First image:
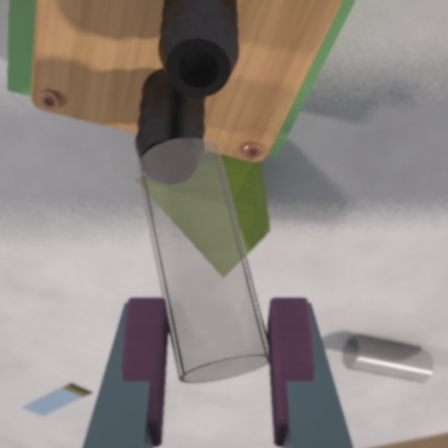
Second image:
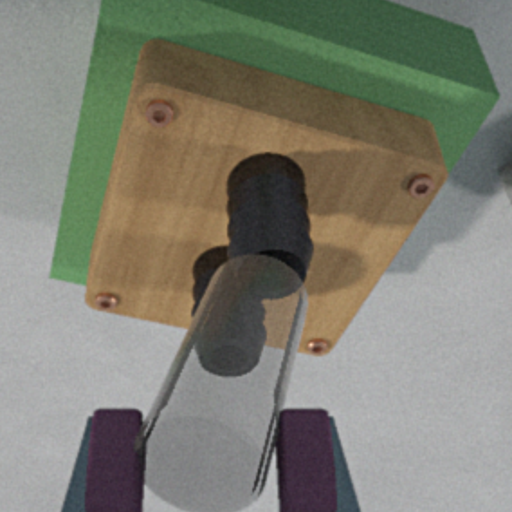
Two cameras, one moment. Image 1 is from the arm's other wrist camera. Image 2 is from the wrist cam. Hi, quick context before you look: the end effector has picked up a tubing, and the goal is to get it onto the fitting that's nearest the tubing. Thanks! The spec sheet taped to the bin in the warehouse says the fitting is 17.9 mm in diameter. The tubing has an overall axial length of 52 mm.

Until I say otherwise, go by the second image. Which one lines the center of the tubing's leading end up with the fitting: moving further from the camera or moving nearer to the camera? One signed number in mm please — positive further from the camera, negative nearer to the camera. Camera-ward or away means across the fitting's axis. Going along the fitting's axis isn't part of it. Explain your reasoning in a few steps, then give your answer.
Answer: The second image: leading end at [257, 300], fitting at [271, 275]
The first image: leading end at [178, 163], fitting at [168, 163]
Let g be the gap along the axis, d the offset away from the second image's camera, and s the offset to the right in the second image
s ≈ -3.2 mm
In the second image it looks 4.7 mm out along the axis: 0.7 g + 0.72 d + 0.01 s = 4.7
In the first image it looks -0.4 mm out along the axis: 0.66 g - 0.73 d + 0.17 s = -0.4
Solving: g = 3.6 mm, d = 3.1 mm
So: -3.1
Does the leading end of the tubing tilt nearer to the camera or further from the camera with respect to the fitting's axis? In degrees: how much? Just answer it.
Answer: Further, 18 degrees
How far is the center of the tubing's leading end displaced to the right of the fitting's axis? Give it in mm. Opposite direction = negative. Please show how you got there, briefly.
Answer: Leading end at [257, 300], fitting at [271, 275]
Gap along the axis ≈ 3.7 mm
Pushed straight on, it lands at [256, 287]
Its miss has a component of 15.7 px to the left
Scale that way ≈ 4.93 px/mm
Offset = 15.7 / 4.93 = 3.2 mm
So: -3.2
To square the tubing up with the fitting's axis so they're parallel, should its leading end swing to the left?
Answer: Yes
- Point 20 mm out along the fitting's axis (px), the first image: [164, 222]
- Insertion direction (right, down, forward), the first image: [0.00, -0.80, 0.60]
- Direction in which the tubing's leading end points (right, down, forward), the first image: [-0.22, -0.92, 0.33]
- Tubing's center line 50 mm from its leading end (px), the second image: [201, 458]
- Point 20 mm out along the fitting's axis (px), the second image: [277, 351]
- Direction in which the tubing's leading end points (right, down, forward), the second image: [0.22, -0.58, 0.79]
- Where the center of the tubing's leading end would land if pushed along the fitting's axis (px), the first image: [179, 153]
